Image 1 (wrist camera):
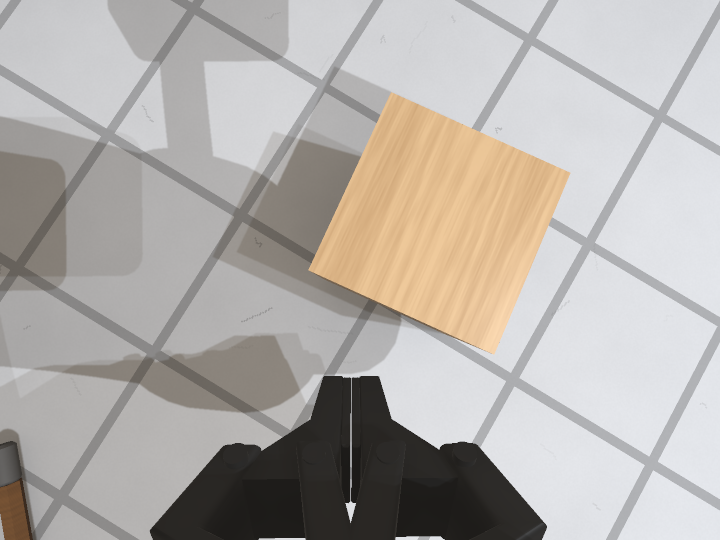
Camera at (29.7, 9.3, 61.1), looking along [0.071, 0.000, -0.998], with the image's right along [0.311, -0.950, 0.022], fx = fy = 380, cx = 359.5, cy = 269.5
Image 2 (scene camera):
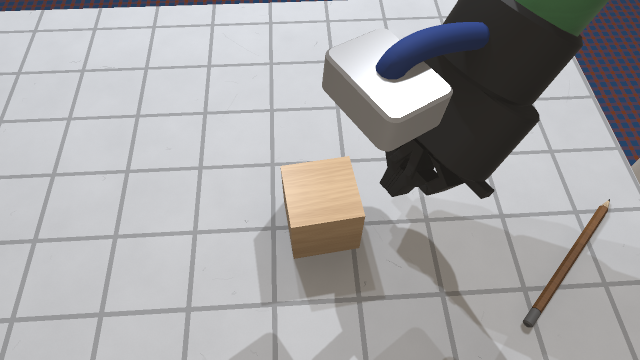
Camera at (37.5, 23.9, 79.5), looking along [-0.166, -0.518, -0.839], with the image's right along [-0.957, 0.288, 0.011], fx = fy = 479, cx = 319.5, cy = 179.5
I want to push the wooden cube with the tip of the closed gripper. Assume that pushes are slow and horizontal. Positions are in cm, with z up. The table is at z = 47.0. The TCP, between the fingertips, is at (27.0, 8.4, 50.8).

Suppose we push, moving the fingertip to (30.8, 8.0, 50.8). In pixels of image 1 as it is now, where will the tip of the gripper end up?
(409, 273)

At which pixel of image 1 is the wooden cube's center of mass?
(422, 236)

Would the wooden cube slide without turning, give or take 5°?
Yes.

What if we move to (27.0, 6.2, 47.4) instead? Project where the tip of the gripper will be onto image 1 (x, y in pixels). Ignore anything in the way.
(410, 396)

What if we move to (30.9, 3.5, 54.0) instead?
(659, 328)

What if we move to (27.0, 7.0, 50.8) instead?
(401, 421)

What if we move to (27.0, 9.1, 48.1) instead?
(332, 374)
